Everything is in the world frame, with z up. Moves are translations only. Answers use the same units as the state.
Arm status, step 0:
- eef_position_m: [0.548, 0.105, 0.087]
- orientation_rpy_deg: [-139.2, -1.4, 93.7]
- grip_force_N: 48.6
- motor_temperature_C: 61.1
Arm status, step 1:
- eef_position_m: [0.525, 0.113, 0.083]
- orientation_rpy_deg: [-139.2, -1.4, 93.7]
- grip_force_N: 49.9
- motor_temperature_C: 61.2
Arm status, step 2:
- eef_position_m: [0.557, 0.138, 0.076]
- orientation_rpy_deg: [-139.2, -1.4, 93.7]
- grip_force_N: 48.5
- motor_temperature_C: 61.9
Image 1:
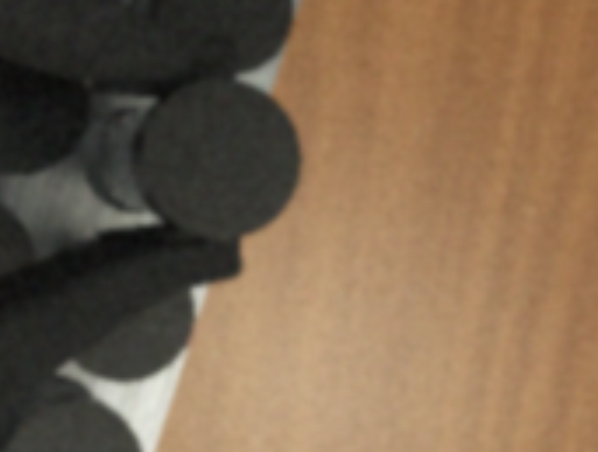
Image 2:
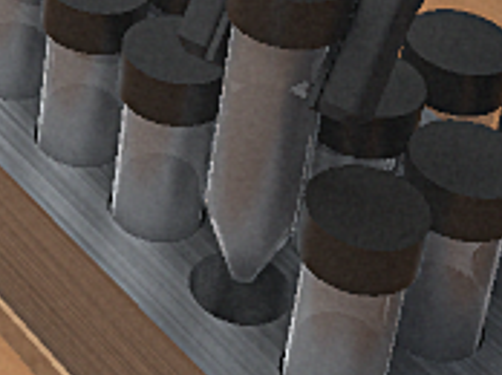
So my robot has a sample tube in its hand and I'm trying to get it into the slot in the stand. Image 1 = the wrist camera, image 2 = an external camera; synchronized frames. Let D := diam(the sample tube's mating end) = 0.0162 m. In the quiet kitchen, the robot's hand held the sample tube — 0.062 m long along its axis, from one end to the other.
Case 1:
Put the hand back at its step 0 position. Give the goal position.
[0.548, 0.105, 0.087]
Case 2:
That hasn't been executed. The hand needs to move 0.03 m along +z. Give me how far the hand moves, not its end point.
[0.000, 0.000, 0.030]
